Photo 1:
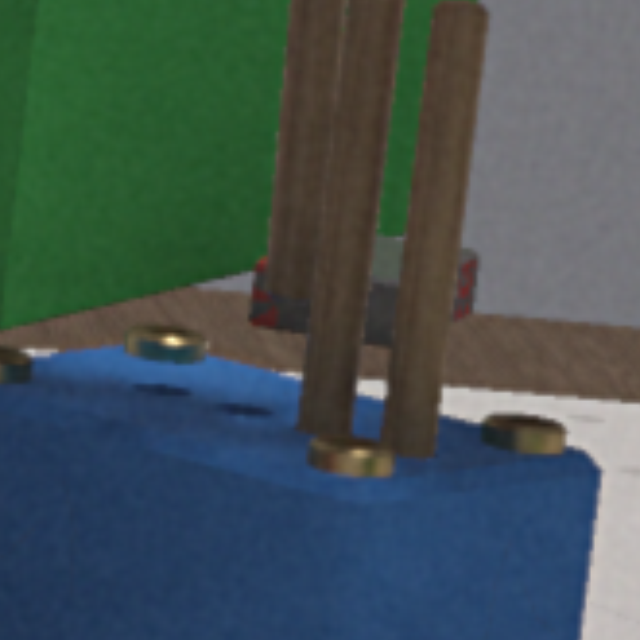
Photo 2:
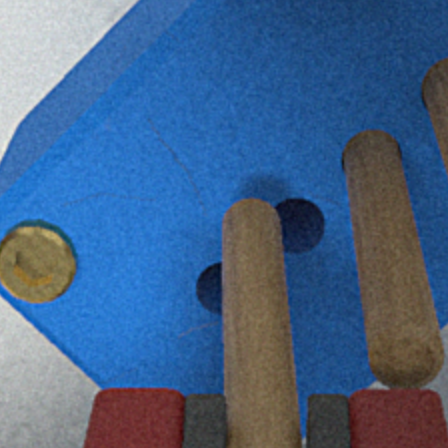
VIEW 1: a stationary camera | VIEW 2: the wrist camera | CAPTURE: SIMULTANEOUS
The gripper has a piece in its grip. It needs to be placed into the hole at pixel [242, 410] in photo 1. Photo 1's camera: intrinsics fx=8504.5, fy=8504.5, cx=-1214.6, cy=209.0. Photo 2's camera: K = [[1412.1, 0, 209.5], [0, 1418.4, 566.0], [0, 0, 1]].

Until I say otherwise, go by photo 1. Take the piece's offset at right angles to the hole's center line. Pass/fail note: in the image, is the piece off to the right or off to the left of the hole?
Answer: Off to the right
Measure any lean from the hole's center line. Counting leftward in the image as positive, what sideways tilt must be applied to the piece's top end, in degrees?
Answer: -1.7°
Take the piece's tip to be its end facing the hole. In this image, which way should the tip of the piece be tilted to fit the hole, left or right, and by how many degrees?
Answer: Left, 1.7 degrees
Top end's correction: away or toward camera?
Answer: away
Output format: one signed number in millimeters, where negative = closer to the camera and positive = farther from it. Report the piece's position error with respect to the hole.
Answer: 4.3
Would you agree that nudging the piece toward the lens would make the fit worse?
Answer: No
